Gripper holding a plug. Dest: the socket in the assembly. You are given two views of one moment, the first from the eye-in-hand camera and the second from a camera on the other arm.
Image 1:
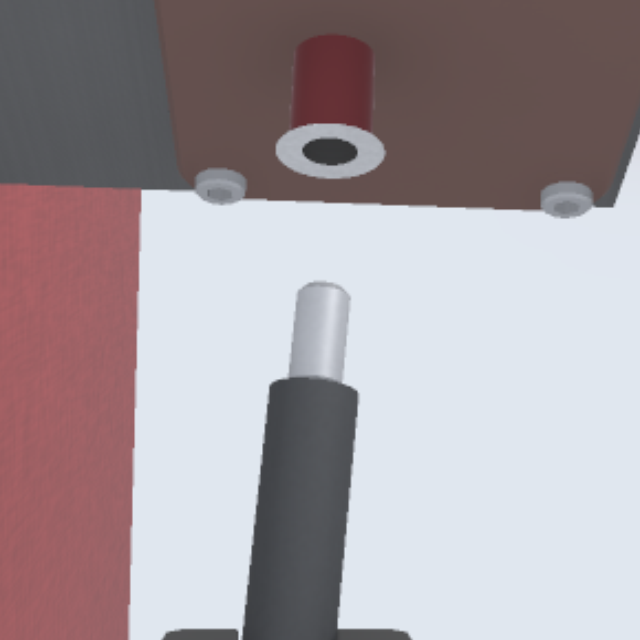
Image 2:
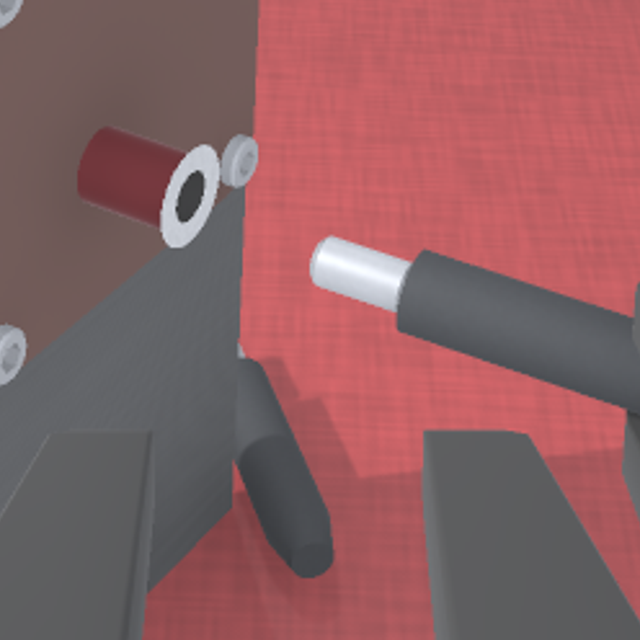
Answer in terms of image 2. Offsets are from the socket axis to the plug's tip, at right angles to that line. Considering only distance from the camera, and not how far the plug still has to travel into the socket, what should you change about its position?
Move it farther from the camera

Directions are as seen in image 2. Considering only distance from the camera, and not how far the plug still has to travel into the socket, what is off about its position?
It is too close to the camera

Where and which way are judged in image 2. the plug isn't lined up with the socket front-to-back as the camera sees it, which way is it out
forward, toward the camera

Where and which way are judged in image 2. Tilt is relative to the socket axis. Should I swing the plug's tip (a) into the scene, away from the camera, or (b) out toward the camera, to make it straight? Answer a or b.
a

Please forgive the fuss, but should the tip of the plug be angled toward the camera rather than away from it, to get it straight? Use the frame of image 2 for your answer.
No

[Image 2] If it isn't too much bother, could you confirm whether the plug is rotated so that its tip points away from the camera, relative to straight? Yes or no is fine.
No

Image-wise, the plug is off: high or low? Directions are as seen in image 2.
Low

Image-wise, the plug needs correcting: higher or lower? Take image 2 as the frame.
Higher
